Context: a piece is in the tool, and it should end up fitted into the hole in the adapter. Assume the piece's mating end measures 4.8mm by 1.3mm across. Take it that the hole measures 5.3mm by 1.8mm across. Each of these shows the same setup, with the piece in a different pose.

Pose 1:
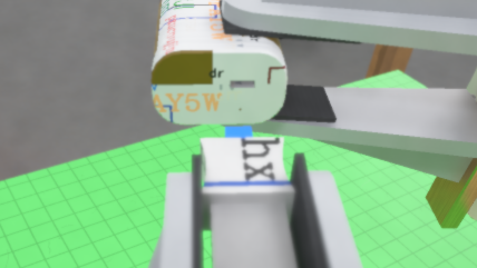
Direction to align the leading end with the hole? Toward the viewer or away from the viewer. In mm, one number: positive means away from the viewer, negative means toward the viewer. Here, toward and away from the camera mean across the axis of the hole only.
2.6

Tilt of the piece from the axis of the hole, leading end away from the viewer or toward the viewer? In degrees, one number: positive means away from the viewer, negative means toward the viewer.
0
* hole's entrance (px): (242, 84)
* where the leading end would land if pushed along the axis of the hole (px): (232, 74)
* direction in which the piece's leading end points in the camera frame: [-0.03, -0.72, 0.69]
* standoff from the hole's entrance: 19.8 mm

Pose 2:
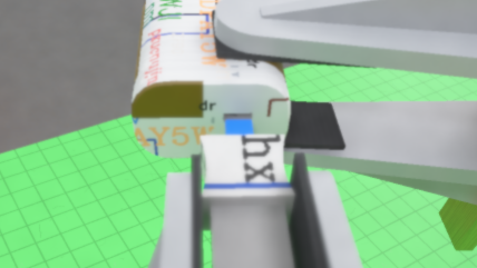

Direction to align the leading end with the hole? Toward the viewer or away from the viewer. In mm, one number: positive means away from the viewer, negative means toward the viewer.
0.0

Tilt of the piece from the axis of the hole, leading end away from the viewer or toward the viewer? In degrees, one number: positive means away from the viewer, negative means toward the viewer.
0
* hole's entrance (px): (237, 117)
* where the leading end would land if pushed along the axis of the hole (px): (237, 117)
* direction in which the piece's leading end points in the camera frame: [-0.03, -0.78, 0.62]
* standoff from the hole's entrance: 1.4 mm

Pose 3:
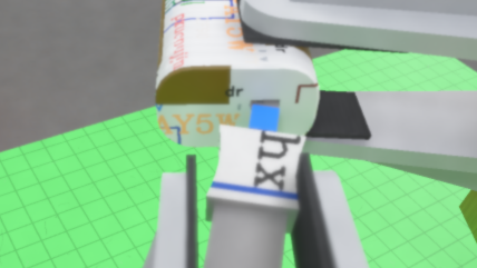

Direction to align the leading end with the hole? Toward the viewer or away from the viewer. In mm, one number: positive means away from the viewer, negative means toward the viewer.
0.1

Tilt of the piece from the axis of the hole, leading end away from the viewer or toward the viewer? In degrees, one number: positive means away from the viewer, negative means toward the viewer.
-9
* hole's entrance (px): (265, 103)
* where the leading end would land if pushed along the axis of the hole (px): (264, 103)
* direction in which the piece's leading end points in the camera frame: [0.16, -0.88, 0.45]
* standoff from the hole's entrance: 1.4 mm
